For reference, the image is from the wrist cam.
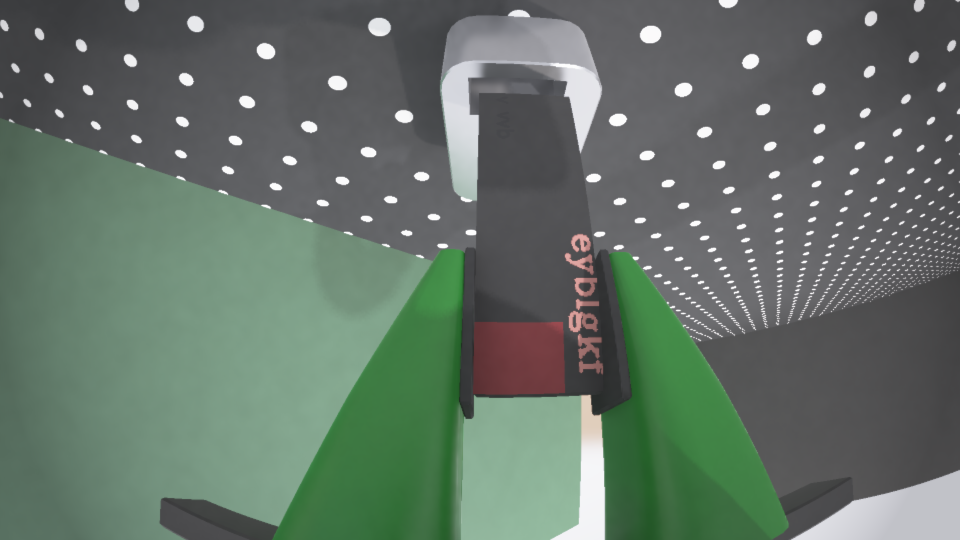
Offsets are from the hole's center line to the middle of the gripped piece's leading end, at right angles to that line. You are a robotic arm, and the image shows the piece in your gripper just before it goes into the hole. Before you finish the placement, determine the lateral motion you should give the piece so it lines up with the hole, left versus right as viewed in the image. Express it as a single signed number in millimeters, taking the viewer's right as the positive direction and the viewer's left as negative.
-1 mm
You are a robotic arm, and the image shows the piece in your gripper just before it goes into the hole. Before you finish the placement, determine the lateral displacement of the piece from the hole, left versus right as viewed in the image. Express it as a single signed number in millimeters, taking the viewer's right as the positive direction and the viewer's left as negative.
+1 mm
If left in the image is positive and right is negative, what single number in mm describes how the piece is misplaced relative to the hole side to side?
-1 mm
